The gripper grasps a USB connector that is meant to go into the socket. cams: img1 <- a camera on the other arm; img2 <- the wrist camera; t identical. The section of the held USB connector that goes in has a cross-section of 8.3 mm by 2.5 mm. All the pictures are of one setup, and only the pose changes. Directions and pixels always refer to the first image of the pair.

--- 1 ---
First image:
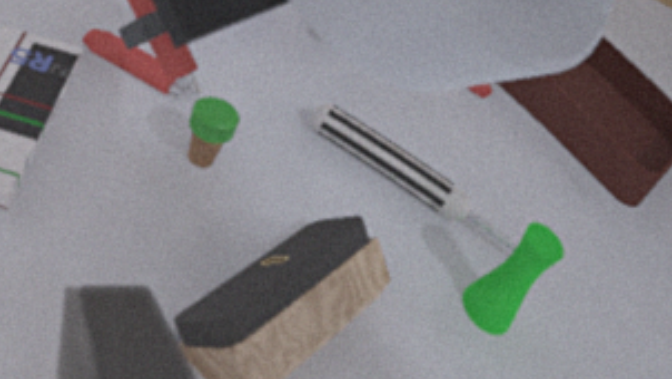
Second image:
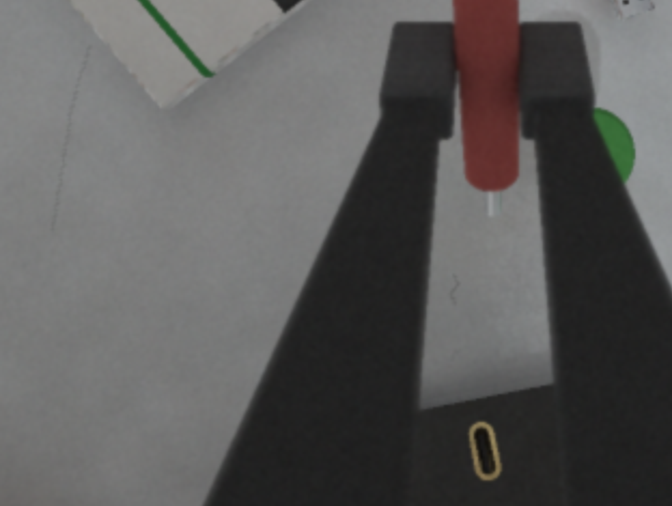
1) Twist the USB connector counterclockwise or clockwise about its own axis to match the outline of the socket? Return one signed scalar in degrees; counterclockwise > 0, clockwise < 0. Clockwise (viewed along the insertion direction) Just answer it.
9
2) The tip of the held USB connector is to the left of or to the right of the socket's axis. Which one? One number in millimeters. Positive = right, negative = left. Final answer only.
-4.5
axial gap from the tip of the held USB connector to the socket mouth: 54.7 mm

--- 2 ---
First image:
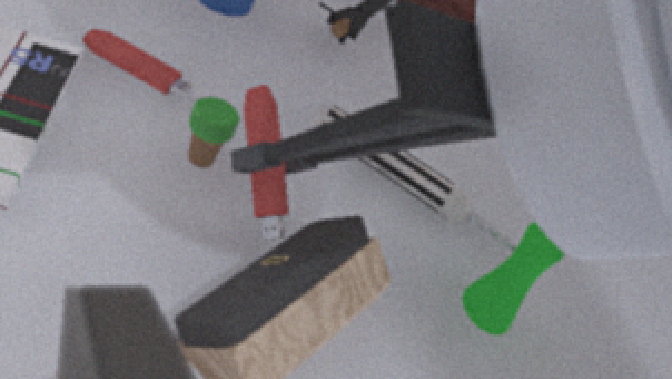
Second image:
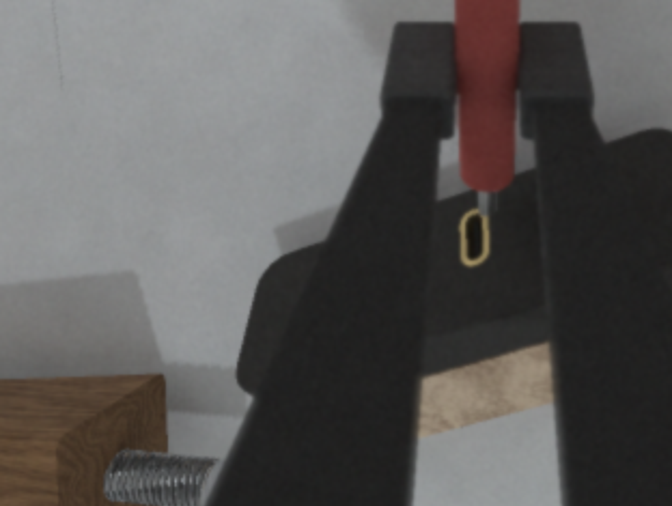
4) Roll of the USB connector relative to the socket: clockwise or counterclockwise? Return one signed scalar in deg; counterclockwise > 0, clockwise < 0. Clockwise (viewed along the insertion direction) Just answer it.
-2
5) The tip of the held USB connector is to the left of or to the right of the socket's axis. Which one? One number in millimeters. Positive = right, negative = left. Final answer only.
2.0
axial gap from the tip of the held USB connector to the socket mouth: 5.3 mm
